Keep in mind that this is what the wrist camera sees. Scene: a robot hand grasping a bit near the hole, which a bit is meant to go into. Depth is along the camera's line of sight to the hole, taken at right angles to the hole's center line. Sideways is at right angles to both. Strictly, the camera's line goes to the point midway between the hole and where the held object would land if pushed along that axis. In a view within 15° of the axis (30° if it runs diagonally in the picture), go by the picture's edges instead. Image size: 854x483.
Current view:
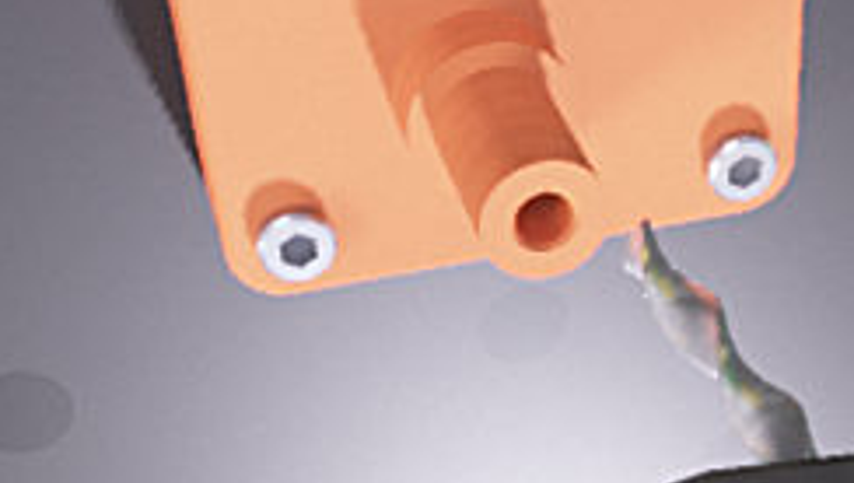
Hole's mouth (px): (545, 220)
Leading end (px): (637, 244)
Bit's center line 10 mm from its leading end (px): (708, 339)
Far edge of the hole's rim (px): (557, 242)
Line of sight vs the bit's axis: 47.2°
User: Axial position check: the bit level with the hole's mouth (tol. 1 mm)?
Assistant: No
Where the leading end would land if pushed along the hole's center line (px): (584, 151)
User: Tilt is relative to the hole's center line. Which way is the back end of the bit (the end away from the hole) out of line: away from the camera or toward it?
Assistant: Away from the camera
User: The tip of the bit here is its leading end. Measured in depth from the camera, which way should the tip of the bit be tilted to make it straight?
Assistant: Away from the camera
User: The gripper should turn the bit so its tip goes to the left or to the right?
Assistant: So the tip goes to the right.
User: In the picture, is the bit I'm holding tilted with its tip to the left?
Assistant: Yes
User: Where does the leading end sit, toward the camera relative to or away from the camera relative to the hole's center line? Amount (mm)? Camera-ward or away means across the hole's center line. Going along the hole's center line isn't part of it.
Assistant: 3.6 mm toward
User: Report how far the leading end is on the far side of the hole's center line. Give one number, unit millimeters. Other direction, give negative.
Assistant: -3.6
